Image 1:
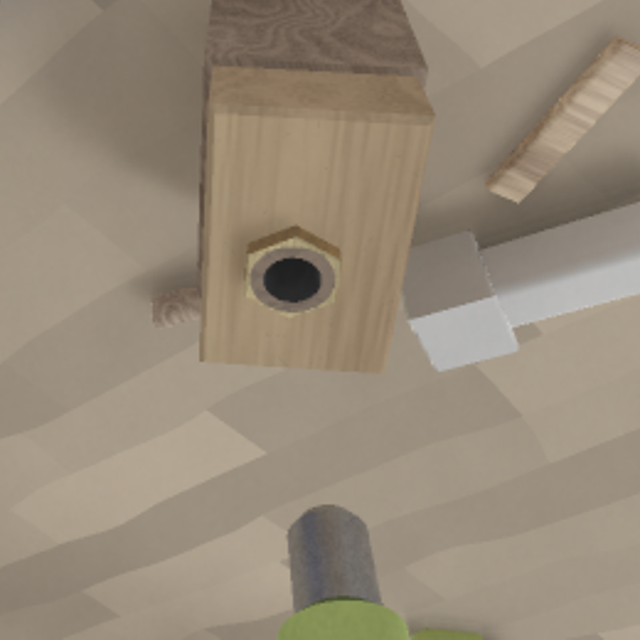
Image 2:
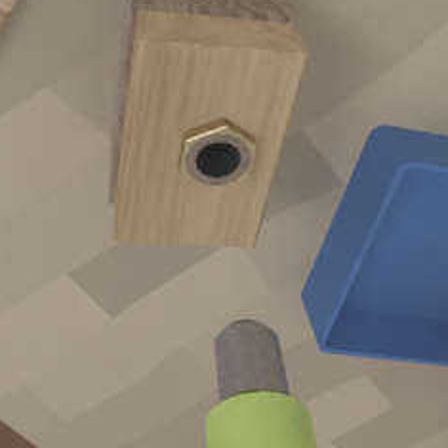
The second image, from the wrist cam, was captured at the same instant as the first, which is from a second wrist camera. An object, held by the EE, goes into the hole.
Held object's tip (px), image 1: (325, 522)
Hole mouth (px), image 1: (292, 280)
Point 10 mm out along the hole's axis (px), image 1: (294, 318)
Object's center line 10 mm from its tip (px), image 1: (337, 601)
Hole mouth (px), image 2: (218, 160)
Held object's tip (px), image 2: (245, 333)
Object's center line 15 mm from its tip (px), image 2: (259, 430)
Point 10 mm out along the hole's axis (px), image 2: (224, 189)
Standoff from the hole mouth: 46 mm
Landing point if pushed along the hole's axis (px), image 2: (209, 154)
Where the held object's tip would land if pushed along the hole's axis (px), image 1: (304, 287)
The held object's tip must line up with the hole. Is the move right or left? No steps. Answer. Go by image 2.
Right
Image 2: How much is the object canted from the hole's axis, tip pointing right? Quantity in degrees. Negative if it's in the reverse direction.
+3
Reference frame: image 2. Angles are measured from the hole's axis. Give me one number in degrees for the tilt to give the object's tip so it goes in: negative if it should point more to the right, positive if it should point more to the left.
+3°
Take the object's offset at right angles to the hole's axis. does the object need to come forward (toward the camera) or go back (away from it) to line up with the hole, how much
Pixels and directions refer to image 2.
back, 2 mm
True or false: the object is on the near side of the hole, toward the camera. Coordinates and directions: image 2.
True
